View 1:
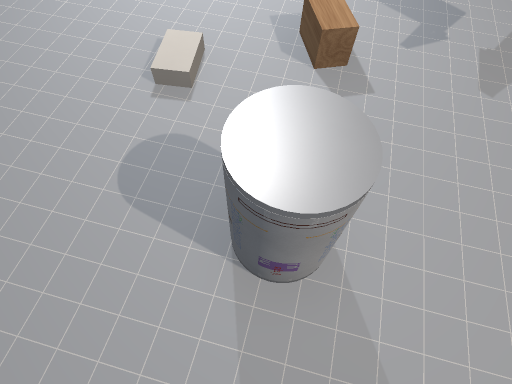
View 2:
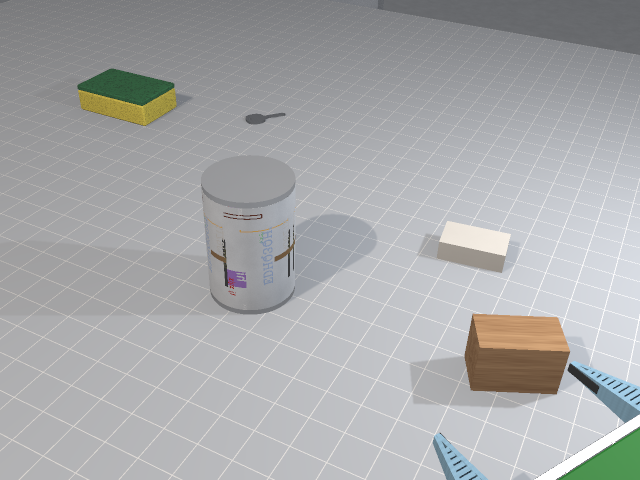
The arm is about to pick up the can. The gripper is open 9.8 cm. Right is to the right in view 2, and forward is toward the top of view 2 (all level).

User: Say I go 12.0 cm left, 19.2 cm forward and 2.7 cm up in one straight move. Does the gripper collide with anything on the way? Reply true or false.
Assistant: false
